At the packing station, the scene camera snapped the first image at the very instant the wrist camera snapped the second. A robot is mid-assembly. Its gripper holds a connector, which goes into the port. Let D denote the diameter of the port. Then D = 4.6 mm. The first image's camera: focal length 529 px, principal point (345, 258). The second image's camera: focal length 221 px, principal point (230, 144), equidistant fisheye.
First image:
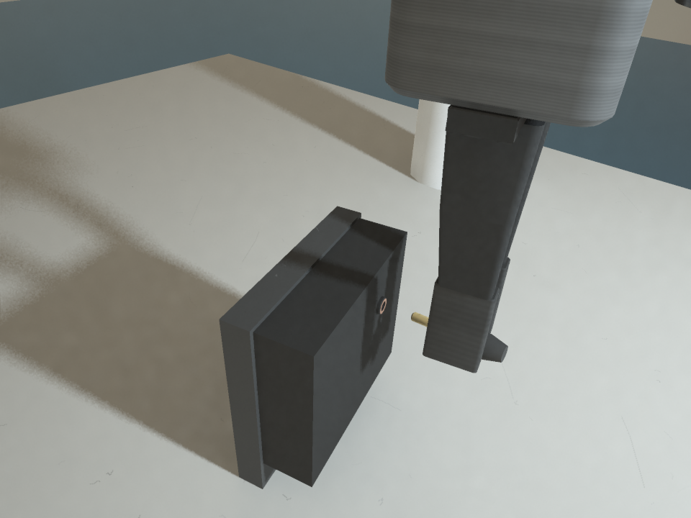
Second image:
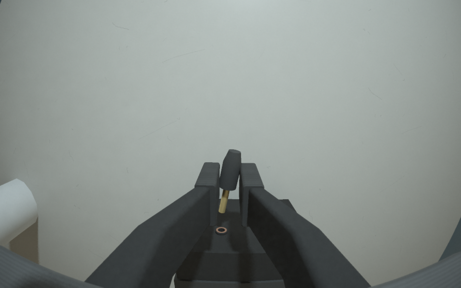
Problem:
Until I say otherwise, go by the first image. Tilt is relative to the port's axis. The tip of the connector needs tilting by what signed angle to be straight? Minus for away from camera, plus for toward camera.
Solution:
+9°
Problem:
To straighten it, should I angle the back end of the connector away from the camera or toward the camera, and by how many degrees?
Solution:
Away from the camera, 9 degrees
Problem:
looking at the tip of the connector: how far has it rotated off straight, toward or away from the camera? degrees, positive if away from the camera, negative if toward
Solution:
+9°
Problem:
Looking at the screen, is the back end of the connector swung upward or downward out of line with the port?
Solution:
downward
